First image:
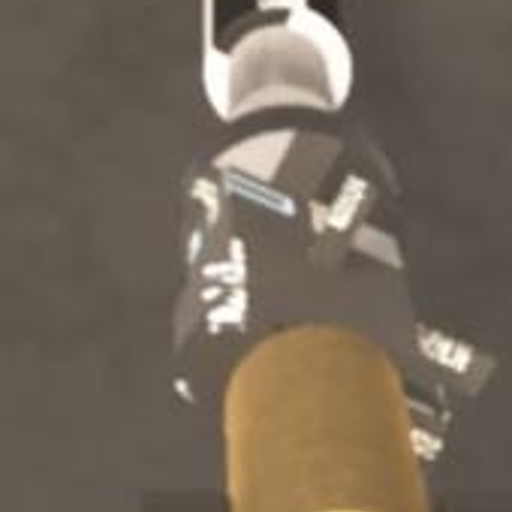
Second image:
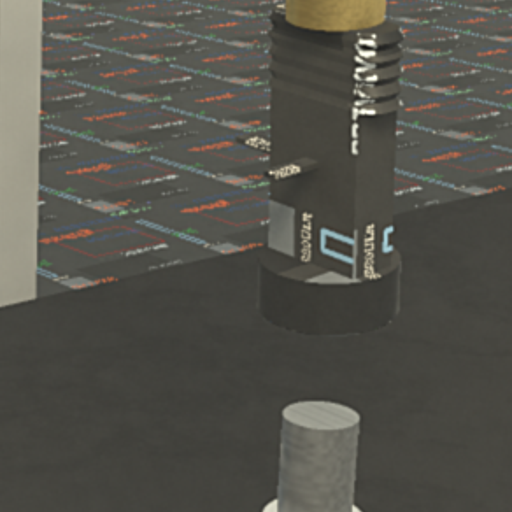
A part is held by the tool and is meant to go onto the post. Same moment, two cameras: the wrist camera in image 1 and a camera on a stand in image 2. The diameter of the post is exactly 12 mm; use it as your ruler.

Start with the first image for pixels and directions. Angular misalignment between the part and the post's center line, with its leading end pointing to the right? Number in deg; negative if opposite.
-1
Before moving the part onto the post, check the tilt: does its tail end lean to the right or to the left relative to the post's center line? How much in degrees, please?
1° right
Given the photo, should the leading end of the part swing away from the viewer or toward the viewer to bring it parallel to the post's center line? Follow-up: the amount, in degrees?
6° toward
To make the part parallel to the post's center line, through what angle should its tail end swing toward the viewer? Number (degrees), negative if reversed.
-6
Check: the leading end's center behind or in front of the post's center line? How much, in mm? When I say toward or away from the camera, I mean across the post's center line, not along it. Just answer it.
0.5 mm in front
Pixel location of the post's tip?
(282, 136)
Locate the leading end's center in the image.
(288, 206)
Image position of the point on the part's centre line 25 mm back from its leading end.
(301, 304)
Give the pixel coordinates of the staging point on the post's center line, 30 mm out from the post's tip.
(293, 266)
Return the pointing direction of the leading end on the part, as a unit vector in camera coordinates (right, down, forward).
[-0.03, -0.37, 0.93]
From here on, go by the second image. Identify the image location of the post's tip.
(320, 415)
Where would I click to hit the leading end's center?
(327, 308)
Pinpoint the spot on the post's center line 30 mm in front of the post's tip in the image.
(333, 232)
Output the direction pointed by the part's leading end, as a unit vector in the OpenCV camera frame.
[0.03, 0.93, 0.37]
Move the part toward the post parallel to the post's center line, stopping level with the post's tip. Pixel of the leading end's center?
(320, 416)
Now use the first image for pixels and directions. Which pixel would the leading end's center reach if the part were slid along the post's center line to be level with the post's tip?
(282, 132)
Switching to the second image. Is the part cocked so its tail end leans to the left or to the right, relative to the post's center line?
left
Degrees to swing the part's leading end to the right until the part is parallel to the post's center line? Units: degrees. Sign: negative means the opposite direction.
-2
